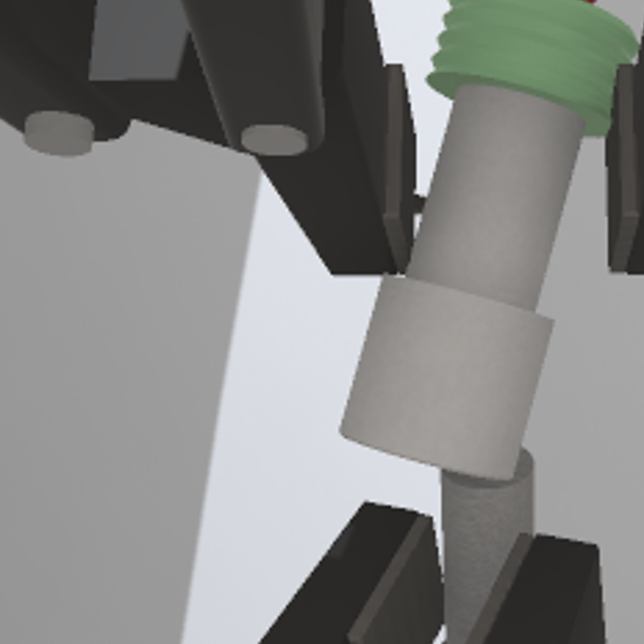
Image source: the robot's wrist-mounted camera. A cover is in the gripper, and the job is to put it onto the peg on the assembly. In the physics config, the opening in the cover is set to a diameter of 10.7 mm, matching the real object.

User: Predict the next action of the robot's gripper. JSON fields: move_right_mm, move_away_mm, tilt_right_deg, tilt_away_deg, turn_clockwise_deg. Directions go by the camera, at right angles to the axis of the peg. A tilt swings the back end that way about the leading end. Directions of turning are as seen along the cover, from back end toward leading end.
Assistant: {"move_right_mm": 6.3, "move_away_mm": 7.2, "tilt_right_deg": -17, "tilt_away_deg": -27, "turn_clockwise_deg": 0}
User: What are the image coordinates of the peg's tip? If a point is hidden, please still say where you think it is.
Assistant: (487,463)
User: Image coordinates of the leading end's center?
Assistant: (425,456)
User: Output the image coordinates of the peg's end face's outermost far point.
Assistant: (485,438)
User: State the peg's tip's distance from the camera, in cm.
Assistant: 14.2 cm
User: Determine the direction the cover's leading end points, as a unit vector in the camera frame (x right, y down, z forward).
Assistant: [-0.26, 0.96, -0.08]
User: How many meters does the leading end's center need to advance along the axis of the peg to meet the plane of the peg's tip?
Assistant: 0.0055 m
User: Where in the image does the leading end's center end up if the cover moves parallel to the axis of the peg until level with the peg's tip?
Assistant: (427,503)
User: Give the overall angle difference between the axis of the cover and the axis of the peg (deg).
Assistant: 32°
